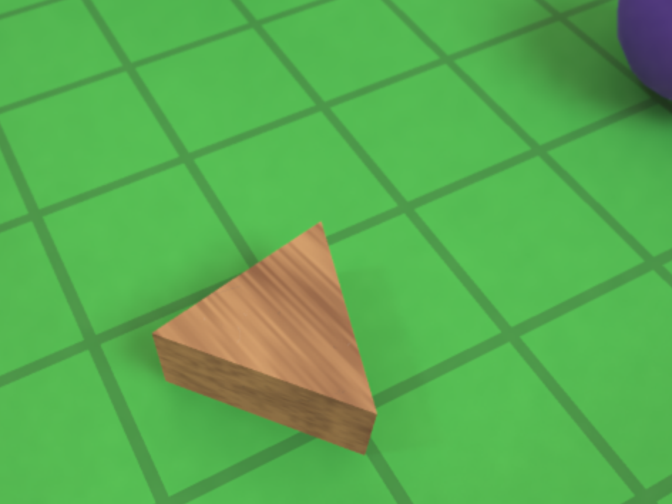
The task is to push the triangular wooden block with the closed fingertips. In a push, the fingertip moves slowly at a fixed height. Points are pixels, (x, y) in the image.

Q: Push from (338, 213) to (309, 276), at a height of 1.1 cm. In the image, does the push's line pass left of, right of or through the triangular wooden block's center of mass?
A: Through it

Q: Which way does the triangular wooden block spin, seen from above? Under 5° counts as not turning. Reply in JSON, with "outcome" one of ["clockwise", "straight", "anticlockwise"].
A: {"outcome": "straight"}
